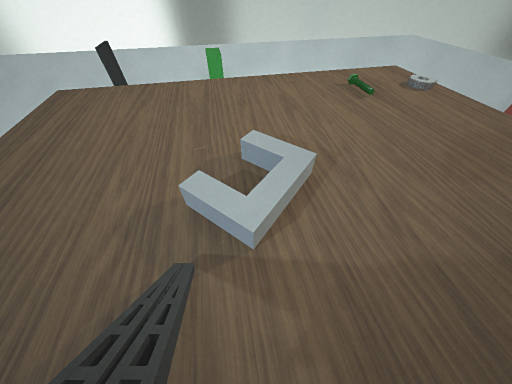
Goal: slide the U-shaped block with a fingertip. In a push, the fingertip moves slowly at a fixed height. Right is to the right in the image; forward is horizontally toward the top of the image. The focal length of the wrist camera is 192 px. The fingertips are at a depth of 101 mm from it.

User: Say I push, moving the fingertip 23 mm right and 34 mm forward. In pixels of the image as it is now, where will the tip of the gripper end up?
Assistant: (234, 213)

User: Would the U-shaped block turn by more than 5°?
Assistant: No.

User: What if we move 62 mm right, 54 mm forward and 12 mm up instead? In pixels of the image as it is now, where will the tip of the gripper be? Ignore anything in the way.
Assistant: (293, 177)
